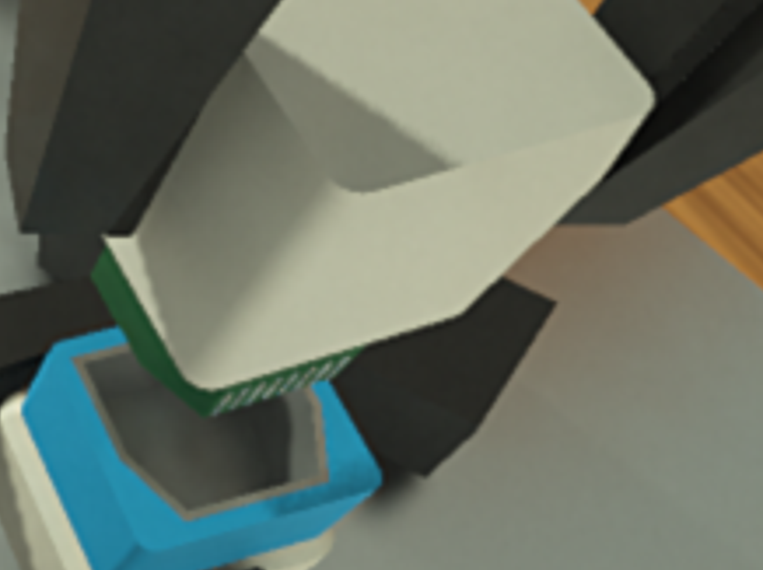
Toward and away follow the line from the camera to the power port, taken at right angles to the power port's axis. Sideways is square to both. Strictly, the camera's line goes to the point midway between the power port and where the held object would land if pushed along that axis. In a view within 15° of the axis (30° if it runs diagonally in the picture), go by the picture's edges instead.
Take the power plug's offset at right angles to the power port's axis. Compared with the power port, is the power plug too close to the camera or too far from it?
Too far
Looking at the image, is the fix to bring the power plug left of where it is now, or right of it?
The fix is to bring it right.
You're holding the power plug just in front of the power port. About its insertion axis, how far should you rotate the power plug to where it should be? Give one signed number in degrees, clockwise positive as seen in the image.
+2.2°
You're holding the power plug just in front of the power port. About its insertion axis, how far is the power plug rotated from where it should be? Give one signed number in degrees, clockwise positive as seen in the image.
-2.2°
